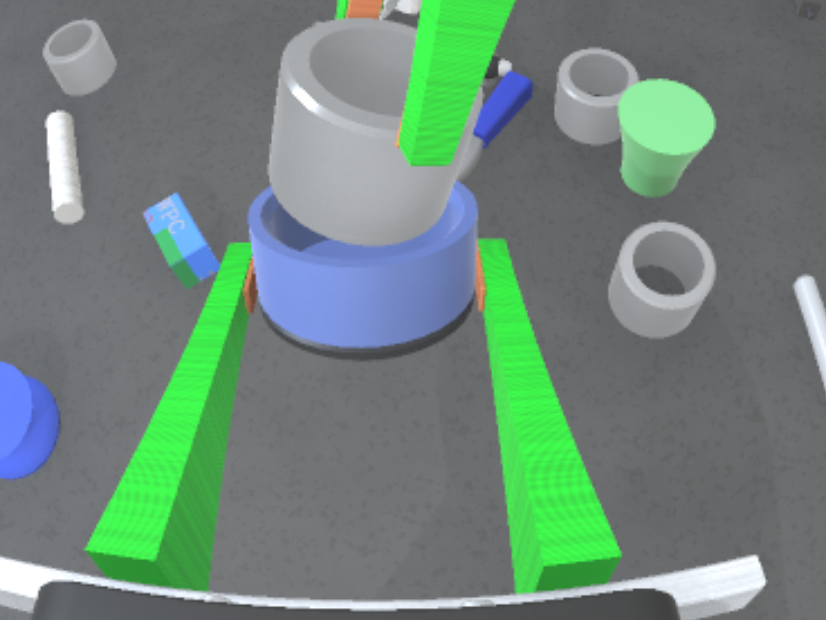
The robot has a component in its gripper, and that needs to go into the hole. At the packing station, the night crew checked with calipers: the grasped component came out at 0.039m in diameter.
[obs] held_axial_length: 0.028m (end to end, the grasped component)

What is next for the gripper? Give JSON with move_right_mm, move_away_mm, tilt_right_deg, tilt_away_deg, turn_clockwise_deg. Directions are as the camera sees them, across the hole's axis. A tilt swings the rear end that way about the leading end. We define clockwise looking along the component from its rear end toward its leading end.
{"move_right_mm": 0.3, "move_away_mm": 0.6, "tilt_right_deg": -12, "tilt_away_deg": 19, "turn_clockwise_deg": 0}

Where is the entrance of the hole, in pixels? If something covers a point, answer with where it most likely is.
[362, 206]

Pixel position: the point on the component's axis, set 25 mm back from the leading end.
[381, 81]

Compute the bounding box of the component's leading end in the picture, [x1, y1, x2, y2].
[268, 118, 447, 245]

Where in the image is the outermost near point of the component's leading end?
[355, 244]

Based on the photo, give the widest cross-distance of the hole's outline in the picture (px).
185 px

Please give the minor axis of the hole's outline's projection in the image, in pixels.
84 px

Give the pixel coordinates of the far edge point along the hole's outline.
[360, 169]

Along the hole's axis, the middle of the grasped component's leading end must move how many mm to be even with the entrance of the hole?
8 mm

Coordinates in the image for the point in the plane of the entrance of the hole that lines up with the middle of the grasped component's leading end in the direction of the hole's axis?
[361, 207]

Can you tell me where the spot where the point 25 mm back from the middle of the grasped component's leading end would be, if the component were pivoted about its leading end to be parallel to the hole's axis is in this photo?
[354, 62]

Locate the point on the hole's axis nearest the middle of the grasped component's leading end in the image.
[360, 175]
